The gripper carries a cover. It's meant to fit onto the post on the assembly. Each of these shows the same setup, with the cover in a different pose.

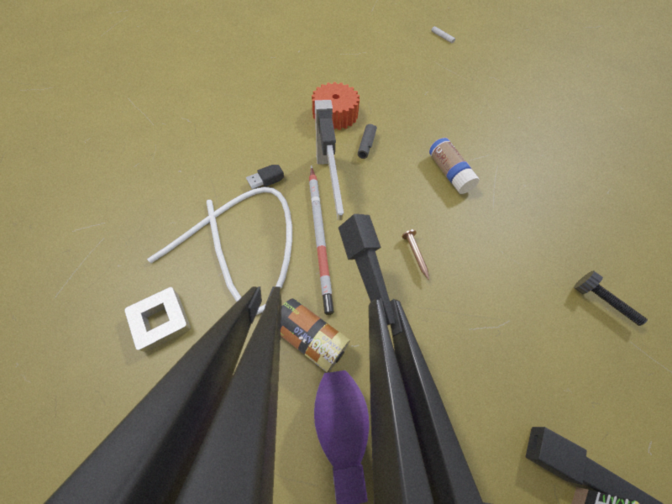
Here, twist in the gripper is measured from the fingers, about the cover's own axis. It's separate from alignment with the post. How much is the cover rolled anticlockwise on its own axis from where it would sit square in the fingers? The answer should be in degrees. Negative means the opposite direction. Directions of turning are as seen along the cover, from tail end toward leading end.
-8.8
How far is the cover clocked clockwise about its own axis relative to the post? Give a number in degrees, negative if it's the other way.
31.3
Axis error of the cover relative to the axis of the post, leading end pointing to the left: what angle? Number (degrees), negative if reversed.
7.3
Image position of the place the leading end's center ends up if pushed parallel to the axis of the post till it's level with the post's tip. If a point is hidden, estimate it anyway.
(352, 216)
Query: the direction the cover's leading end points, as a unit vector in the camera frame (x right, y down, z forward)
[-0.27, -0.91, 0.33]
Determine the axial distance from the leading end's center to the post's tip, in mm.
4

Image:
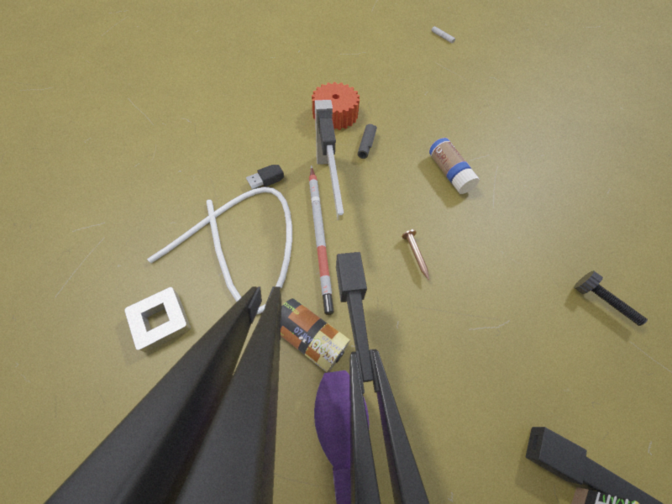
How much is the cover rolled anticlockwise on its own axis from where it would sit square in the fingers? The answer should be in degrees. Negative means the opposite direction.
0.0
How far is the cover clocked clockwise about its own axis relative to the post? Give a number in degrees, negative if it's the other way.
0.0
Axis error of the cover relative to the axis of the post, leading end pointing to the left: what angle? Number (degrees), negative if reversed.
0.0
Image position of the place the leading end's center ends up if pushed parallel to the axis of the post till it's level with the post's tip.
(340, 217)
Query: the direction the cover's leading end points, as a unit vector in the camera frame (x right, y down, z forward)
[-0.13, -0.87, 0.48]
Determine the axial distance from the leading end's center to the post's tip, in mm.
33

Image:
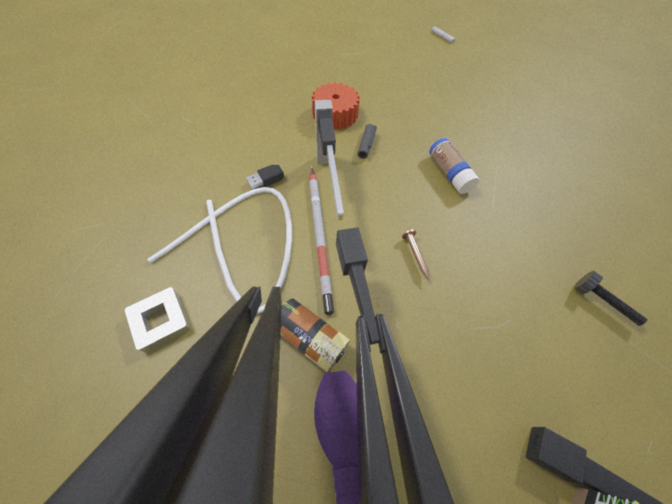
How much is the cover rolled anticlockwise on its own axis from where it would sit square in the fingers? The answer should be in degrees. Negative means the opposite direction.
2.2
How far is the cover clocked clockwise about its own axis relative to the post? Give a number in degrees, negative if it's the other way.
0.8
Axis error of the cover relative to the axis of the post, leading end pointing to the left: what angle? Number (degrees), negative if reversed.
4.4
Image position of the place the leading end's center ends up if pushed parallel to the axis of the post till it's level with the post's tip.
(344, 220)
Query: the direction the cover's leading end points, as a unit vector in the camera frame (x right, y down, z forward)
[-0.21, -0.87, 0.45]
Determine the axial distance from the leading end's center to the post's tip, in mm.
13

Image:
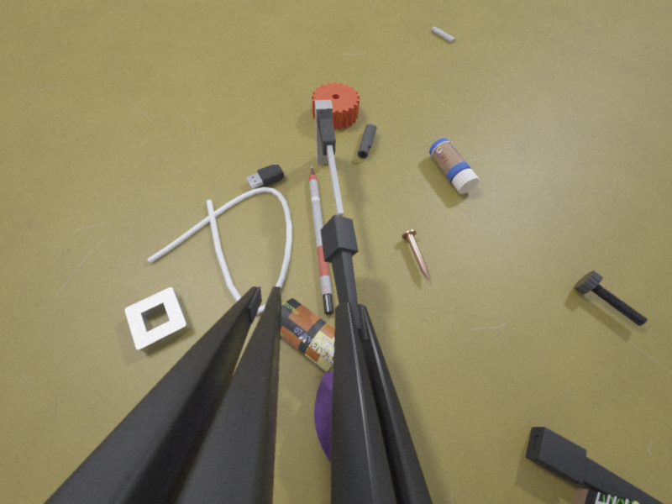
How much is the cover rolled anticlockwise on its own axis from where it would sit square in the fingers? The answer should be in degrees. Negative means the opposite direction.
12.6
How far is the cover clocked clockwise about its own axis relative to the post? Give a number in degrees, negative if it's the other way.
29.4
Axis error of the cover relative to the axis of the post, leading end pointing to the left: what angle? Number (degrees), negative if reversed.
0.1
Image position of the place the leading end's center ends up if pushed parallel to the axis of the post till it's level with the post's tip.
(334, 216)
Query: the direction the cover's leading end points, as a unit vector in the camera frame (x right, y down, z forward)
[-0.13, -0.86, 0.49]
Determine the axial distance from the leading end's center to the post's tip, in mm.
7

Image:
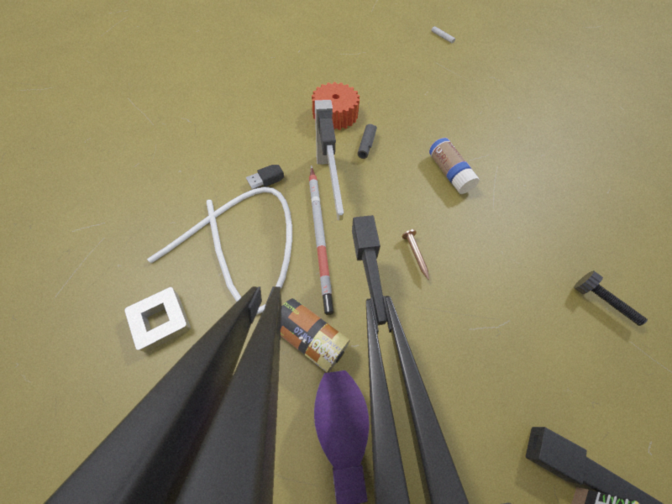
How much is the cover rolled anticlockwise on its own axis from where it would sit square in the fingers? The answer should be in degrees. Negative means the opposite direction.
-5.4
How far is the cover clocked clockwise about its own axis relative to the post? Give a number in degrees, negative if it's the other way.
-2.2
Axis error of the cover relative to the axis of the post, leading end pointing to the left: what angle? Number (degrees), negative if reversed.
-0.2
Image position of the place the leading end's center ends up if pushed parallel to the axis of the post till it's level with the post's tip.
(362, 223)
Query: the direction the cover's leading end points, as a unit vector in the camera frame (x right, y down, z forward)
[-0.13, -0.88, 0.46]
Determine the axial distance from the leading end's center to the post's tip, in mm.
0
